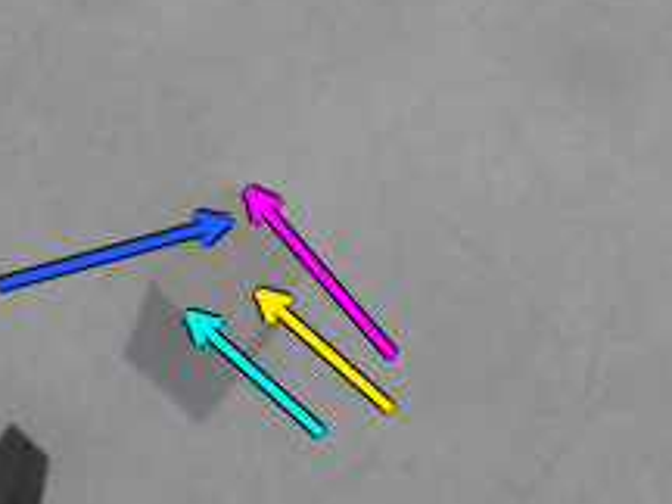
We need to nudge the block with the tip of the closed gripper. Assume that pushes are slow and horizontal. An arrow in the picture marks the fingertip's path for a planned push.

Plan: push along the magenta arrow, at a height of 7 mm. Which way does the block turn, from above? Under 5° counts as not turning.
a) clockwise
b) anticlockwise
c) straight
b
